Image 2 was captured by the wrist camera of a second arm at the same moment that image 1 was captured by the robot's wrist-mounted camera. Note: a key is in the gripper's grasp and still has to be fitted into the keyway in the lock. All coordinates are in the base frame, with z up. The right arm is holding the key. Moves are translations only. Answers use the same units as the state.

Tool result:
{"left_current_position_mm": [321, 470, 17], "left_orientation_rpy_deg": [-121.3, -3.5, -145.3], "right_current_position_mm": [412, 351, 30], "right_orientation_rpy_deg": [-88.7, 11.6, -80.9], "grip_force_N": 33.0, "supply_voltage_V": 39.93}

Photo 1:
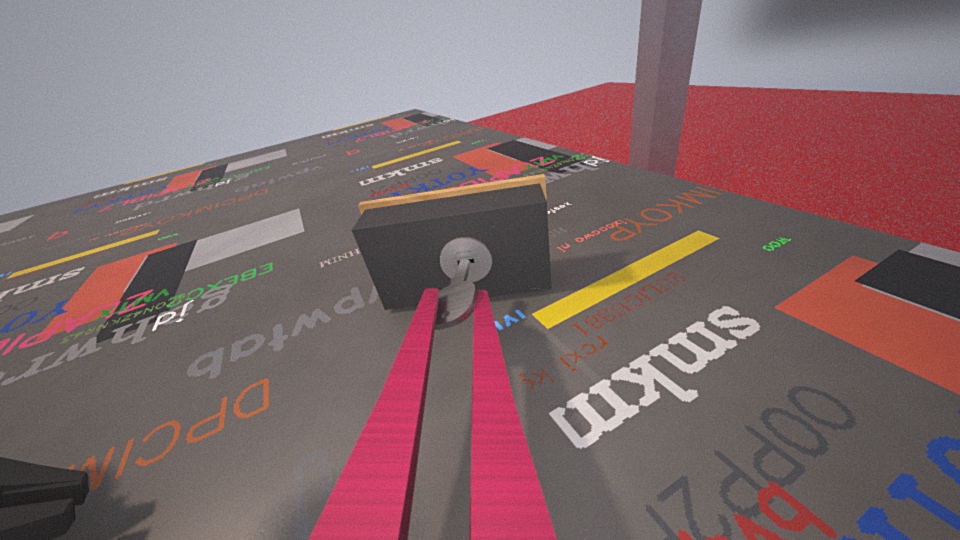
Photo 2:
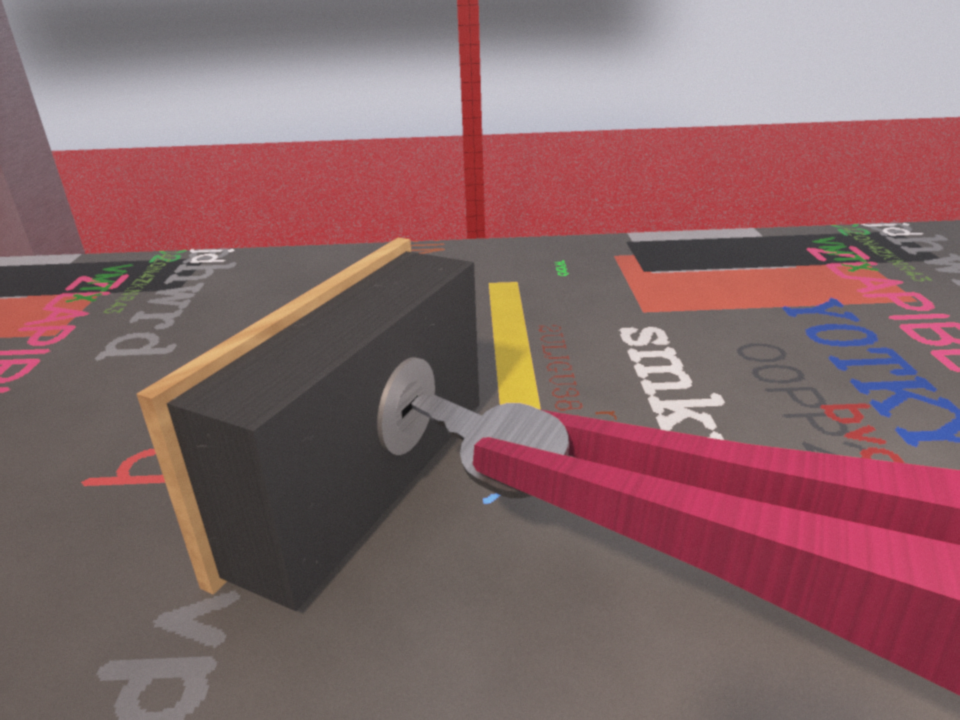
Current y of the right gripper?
351
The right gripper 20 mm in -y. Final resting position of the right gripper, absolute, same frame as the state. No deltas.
[412, 331, 30]
